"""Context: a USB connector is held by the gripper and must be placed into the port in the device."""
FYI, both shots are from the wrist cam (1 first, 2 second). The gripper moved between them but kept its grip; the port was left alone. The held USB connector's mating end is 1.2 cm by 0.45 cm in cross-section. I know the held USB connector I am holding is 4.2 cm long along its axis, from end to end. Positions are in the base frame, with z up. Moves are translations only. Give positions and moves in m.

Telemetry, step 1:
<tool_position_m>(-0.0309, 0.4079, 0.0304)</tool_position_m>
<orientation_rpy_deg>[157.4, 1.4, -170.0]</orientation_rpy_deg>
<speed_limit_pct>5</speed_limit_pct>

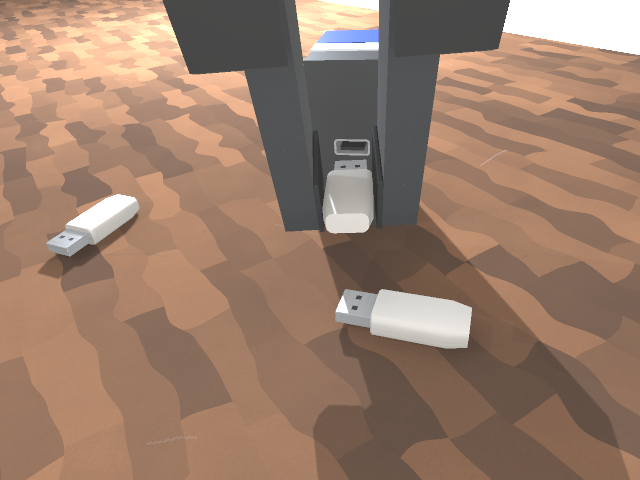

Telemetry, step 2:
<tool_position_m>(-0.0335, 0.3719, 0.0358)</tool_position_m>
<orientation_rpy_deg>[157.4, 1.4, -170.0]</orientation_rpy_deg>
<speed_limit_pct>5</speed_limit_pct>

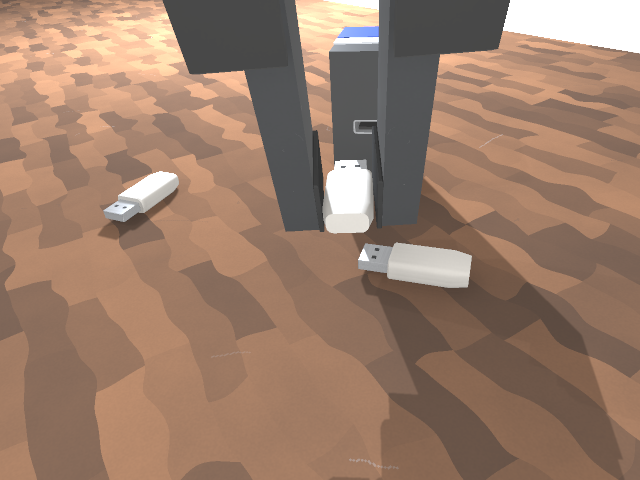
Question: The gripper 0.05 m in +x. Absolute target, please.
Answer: (0.0165, 0.3719, 0.0358)
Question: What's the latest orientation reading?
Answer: [157.4, 1.4, -170.0]
